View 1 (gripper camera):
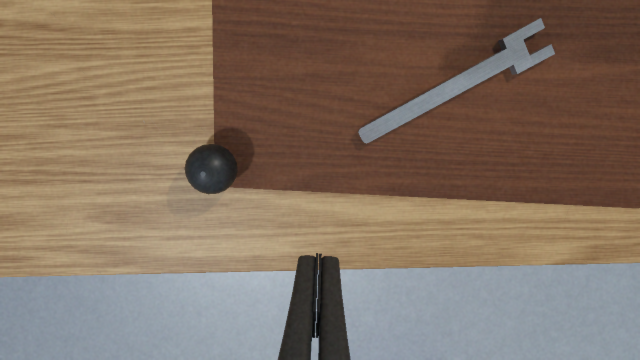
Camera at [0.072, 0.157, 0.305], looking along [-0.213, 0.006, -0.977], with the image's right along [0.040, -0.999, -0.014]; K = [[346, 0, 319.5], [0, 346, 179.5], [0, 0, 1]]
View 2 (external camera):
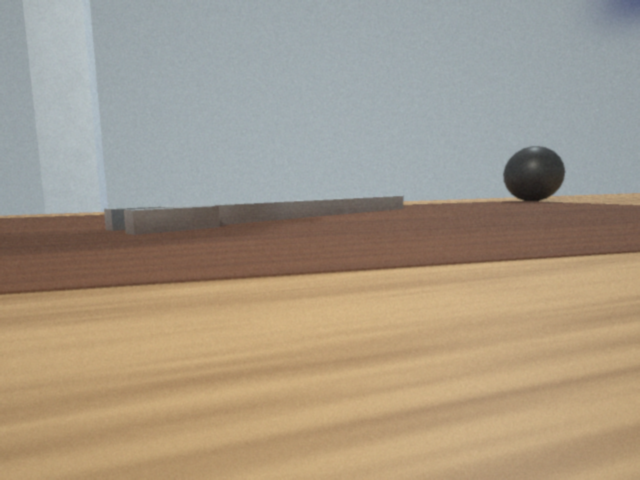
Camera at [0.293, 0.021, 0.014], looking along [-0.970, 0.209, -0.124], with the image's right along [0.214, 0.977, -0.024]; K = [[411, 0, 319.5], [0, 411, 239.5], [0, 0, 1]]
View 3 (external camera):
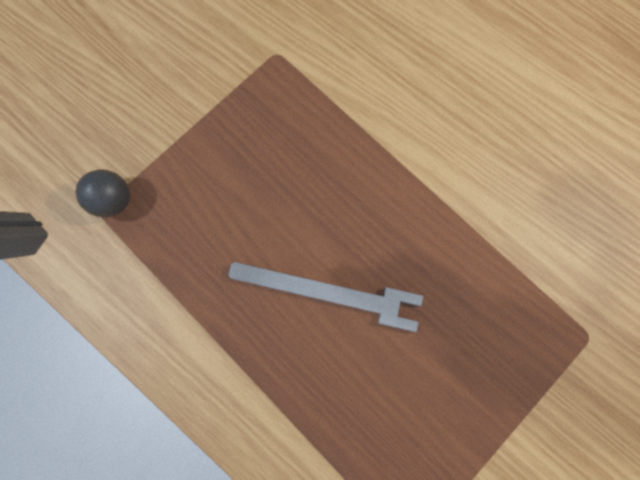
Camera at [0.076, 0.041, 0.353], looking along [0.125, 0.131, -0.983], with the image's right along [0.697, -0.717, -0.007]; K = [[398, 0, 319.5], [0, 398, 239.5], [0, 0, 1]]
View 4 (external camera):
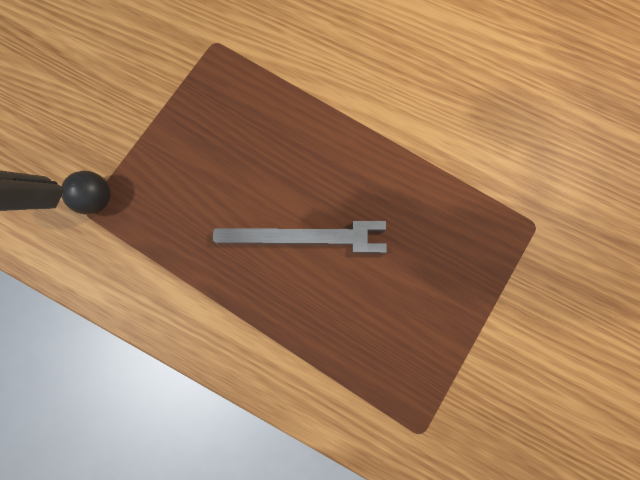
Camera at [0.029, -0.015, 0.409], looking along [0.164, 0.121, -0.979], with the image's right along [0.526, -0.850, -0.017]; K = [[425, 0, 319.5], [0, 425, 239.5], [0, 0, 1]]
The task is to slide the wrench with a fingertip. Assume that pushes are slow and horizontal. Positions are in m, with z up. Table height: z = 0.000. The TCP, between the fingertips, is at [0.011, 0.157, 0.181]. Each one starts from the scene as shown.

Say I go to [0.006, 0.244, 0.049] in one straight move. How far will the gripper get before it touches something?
All the way

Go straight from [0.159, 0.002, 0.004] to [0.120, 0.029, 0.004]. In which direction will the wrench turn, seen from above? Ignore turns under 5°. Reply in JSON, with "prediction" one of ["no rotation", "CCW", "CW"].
{"prediction": "no rotation"}

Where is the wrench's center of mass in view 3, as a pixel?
[332, 293]

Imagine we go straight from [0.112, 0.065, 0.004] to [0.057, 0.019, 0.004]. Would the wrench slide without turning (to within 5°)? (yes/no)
no

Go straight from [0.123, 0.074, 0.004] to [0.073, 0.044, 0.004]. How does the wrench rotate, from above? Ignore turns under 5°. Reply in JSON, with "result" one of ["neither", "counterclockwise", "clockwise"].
{"result": "counterclockwise"}

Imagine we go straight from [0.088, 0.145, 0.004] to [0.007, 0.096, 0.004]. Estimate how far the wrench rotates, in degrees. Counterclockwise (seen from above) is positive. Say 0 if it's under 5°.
28

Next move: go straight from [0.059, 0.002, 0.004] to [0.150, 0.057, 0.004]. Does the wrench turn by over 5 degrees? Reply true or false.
true

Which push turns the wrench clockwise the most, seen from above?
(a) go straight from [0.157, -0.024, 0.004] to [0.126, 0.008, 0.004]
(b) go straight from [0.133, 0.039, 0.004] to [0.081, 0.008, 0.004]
(b)
